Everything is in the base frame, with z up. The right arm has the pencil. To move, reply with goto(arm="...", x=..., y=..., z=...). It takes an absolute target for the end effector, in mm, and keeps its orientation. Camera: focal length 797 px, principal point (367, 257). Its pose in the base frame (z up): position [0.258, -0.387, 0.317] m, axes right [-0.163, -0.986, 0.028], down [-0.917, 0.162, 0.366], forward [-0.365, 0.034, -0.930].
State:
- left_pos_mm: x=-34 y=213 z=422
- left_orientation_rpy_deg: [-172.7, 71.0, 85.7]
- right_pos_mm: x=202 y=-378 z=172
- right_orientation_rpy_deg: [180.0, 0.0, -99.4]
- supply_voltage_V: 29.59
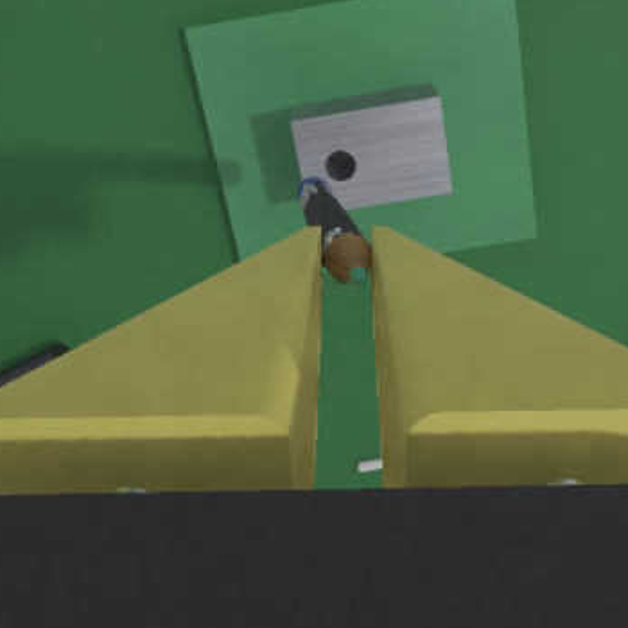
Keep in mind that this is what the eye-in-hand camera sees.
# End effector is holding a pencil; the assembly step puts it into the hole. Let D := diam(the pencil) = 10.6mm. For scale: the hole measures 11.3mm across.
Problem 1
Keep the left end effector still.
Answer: goto(arm="left", x=-34, y=213, z=422)
